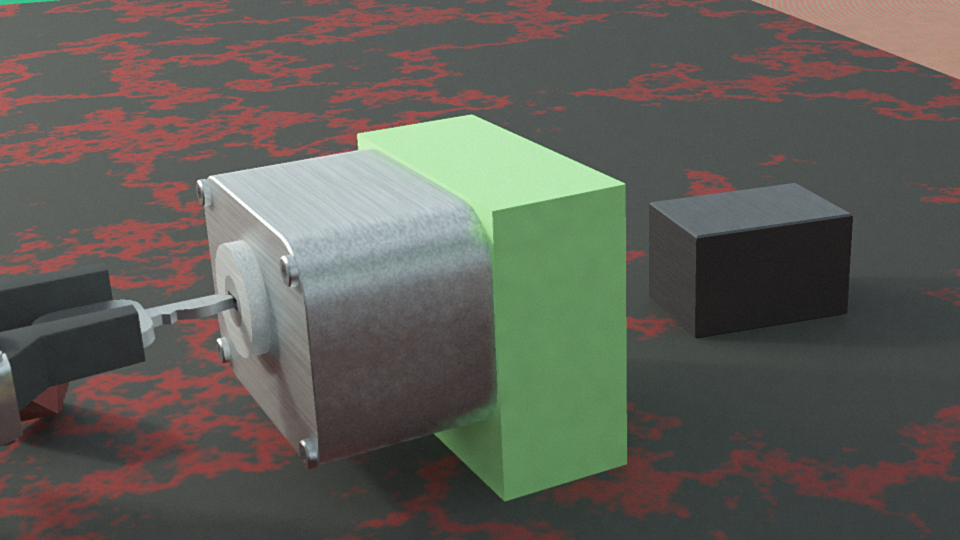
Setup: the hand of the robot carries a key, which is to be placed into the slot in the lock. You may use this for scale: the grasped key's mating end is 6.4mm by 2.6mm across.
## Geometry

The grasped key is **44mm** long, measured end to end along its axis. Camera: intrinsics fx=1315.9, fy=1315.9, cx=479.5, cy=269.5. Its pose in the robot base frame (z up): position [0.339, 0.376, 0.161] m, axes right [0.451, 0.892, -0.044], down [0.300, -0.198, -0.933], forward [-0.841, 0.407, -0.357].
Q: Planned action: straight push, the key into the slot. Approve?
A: Yes. It's lined up and straight, so slide it straight in.
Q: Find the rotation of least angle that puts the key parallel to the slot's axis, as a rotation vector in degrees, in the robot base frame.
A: [0, 0, 0]
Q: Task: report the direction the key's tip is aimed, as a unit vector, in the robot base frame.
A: [0.00, 1.00, 0.00]
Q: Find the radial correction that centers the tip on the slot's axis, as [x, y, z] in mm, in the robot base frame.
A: [0.1, 0.0, 0.0]
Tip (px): (232, 301)
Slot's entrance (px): (233, 301)
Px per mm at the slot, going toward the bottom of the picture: 4.3
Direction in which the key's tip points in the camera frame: [0.89, -0.20, 0.41]
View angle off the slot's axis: 77°
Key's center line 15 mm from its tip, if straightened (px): (168, 315)
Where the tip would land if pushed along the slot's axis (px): (233, 301)
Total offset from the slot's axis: 0.1 mm
